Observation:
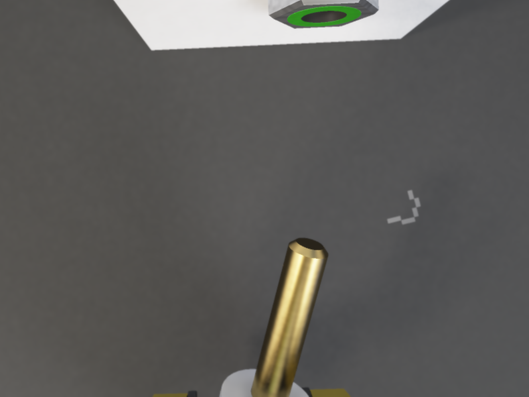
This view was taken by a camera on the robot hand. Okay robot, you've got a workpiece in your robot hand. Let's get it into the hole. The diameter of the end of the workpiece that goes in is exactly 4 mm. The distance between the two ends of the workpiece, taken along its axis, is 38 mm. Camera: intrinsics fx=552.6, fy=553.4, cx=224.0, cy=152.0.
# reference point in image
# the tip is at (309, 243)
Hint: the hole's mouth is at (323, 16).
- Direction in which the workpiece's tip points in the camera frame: [0.21, -0.95, -0.23]
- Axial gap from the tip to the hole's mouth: 21.7 mm
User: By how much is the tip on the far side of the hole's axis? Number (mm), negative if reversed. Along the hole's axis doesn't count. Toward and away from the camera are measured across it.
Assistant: 1.6
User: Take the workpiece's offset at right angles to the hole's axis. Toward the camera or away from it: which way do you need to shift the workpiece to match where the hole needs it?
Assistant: Toward
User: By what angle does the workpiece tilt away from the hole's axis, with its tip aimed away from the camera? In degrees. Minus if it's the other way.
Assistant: -13
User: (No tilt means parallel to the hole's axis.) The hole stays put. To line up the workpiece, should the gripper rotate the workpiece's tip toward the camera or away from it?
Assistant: Rotate the tip 13° away from the camera.
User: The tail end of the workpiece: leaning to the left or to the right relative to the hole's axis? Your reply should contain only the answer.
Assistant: Left
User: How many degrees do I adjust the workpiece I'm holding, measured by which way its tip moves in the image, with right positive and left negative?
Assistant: -17°
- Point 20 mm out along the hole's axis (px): (333, 227)
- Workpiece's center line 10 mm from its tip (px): (285, 333)
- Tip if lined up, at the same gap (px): (334, 245)
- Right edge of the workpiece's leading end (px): (323, 247)
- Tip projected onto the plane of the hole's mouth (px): (300, 22)
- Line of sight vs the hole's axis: 75 degrees
